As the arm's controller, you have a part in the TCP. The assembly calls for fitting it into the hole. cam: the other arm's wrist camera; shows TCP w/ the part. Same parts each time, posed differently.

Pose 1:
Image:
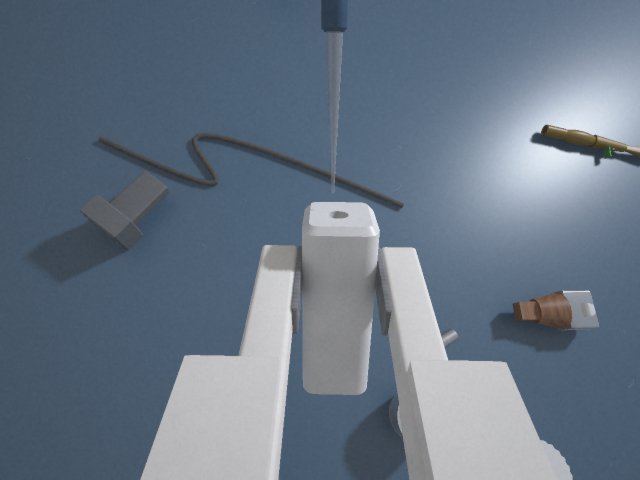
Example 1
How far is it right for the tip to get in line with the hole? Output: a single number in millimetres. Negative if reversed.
2.1
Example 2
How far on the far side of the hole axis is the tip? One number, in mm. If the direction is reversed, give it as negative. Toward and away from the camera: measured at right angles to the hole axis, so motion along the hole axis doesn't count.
5.0
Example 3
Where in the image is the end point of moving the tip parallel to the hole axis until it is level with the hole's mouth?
[332, 209]
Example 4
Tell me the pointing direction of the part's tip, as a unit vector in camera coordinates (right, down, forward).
[0.00, 0.91, 0.41]

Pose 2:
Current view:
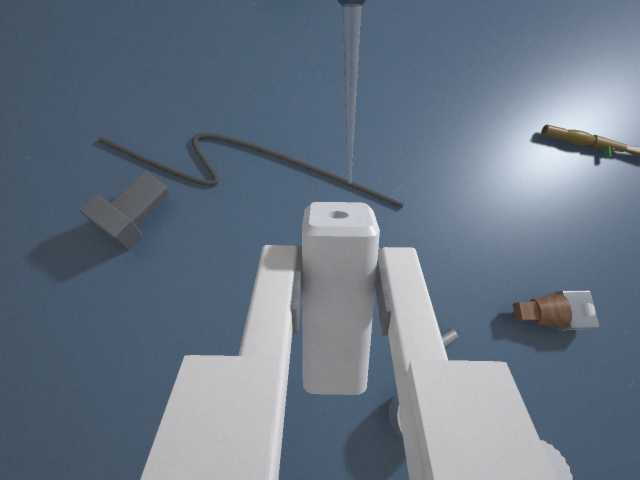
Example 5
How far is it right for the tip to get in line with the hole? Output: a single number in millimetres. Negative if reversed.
-3.3
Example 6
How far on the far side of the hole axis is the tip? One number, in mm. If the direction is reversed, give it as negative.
-3.0
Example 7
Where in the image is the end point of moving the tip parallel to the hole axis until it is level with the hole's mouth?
[348, 218]
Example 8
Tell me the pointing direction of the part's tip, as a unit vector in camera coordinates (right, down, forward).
[0.02, 0.92, 0.39]

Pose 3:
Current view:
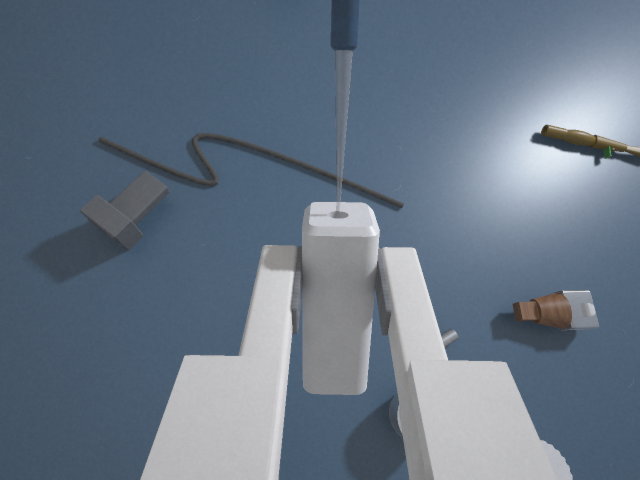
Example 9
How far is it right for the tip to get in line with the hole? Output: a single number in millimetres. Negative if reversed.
0.0
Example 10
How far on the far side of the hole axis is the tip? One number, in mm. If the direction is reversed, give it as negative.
0.0
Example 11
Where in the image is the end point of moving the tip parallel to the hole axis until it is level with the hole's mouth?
[338, 214]
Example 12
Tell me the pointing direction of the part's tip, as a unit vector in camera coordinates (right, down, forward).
[-0.01, 0.91, 0.41]

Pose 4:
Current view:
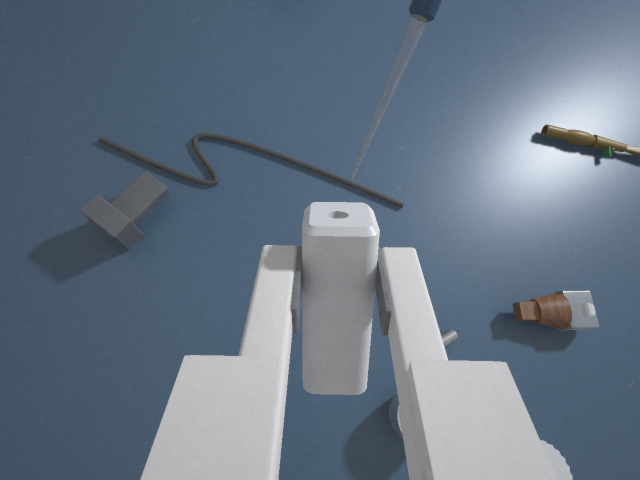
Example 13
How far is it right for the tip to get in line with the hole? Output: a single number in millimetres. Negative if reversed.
-3.9
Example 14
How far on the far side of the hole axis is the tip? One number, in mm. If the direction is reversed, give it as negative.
-1.3
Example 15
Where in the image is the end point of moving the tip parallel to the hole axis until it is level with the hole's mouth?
[349, 216]
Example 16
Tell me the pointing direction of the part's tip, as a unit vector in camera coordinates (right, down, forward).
[-0.37, 0.88, 0.31]

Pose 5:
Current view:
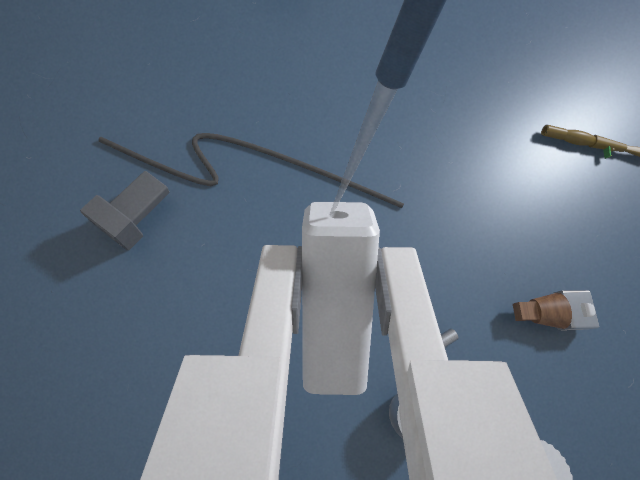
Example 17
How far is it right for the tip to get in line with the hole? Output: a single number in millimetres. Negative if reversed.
2.4
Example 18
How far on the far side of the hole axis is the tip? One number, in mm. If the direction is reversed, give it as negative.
-3.0
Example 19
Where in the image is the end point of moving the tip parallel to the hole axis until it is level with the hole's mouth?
[330, 217]
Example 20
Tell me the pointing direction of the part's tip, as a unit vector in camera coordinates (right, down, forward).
[-0.25, 0.58, 0.77]

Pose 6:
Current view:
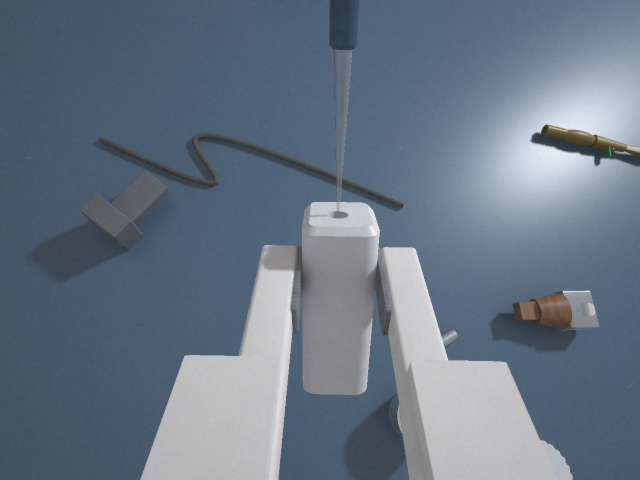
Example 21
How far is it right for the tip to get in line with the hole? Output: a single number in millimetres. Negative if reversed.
0.1
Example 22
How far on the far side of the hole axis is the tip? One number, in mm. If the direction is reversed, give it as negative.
-0.1
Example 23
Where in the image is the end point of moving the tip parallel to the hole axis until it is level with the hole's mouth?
[337, 214]
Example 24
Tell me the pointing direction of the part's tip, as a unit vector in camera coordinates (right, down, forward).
[0.00, 0.87, 0.50]
